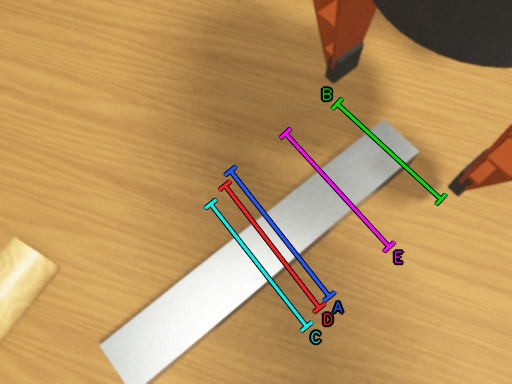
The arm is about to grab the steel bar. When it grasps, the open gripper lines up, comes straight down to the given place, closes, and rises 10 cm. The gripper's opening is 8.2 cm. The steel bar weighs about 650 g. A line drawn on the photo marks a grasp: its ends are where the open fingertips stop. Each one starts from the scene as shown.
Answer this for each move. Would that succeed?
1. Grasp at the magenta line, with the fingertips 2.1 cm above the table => No
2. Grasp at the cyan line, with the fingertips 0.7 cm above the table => Yes
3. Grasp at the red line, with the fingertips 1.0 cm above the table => Yes
